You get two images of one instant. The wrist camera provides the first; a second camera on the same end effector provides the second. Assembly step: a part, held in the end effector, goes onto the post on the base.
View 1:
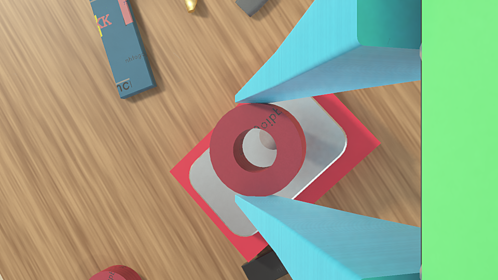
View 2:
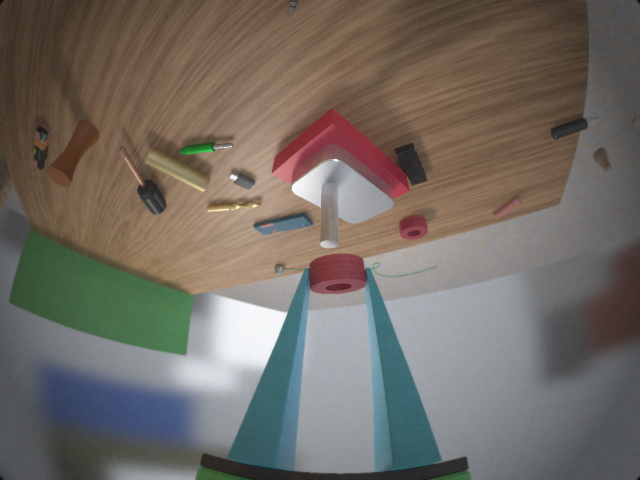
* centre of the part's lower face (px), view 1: x=262, y=146
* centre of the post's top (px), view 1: x=273, y=135
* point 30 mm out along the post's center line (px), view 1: x=260, y=134
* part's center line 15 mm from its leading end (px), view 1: x=255, y=150
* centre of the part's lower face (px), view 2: x=336, y=264
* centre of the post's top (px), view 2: x=329, y=244
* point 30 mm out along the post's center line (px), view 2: x=328, y=287
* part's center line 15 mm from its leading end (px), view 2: x=338, y=285
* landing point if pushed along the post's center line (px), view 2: x=336, y=245
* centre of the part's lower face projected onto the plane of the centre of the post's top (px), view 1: x=268, y=146

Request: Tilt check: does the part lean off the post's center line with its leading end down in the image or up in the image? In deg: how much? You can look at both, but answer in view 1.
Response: up, 5°

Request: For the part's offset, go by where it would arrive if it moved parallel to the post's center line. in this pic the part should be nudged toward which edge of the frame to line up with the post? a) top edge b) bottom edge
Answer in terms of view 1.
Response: a

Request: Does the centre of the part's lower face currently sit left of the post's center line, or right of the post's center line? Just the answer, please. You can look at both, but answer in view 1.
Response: left

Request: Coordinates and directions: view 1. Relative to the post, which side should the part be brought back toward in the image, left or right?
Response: Right
